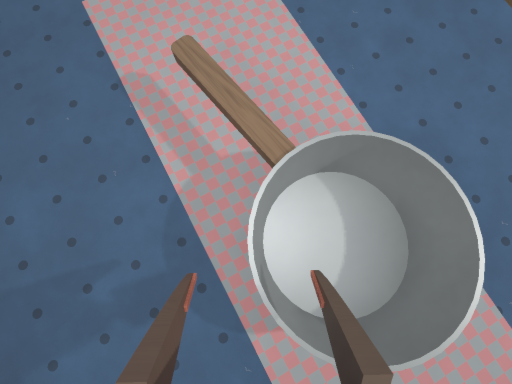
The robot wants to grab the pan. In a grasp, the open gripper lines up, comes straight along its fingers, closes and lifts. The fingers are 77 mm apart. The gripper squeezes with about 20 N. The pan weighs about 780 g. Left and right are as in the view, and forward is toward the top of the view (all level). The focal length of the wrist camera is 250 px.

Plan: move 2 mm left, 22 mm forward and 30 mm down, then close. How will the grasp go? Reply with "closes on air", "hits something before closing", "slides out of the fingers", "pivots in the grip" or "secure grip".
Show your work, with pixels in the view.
Open fingertips: (203, 243) and (298, 241)
Their height above the table: 42 mm
Way in: clear.
The fingers overlap it by 35 mm from their tips.
Width at the pads: 6 mm
Once gripped, the pads press on it about 10° from head-on.
Weight: about 780 g
Center of mass: (337, 234)
That's more twist than the pads can resist.
Answer: pivots in the grip

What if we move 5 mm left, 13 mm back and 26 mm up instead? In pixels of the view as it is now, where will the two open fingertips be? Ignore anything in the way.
(175, 304) and (312, 300)

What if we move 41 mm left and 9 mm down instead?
(141, 273) and (250, 271)

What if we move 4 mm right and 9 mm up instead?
(200, 276) and (319, 273)

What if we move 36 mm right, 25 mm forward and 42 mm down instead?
(250, 239) and (339, 237)

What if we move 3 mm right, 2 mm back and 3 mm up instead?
(200, 278) and (316, 275)

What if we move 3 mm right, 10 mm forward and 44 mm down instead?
(212, 257) and (302, 255)

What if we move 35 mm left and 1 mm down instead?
(145, 275) and (258, 272)
